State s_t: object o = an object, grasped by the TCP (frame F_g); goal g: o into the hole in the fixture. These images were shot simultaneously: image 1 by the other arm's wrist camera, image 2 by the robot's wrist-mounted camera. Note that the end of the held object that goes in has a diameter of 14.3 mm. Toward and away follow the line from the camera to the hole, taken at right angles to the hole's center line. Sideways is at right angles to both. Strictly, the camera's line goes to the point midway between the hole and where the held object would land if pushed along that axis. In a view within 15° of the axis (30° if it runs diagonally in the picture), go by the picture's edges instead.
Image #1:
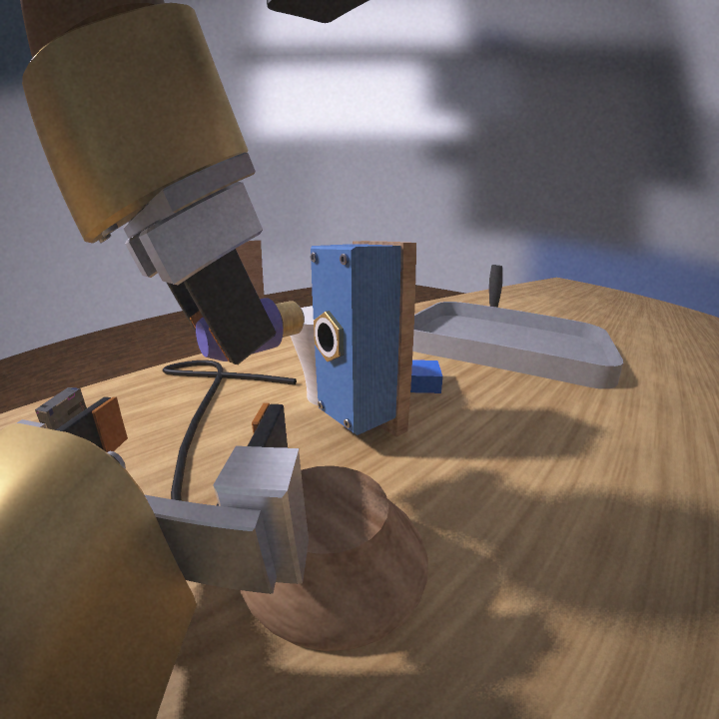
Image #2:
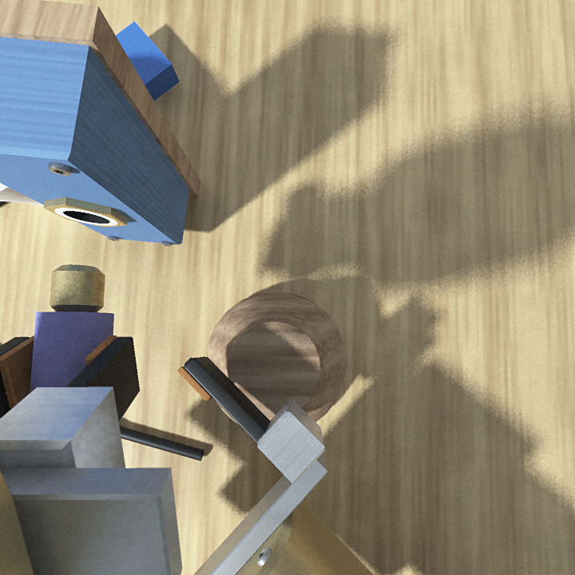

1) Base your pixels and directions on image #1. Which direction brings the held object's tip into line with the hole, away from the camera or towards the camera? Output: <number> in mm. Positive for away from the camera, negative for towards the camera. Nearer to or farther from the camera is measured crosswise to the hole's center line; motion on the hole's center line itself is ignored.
13.6
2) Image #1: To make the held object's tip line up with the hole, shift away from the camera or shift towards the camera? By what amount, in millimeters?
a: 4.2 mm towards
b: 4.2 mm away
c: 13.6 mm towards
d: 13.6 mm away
d
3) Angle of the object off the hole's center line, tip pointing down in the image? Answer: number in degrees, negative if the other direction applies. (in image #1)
-1.6
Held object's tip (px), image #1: (297, 316)
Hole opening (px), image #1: (325, 337)
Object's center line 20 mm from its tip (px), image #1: (256, 325)
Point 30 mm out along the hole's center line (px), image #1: (269, 350)
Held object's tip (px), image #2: (79, 267)
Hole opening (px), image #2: (87, 217)
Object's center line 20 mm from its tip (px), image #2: (75, 333)
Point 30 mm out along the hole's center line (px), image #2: (73, 301)
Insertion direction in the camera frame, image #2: [0.10, -0.99, 0.11]
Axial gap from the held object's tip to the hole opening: 19.6 mm
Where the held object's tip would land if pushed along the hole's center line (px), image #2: (89, 205)
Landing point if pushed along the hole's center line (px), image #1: (335, 309)
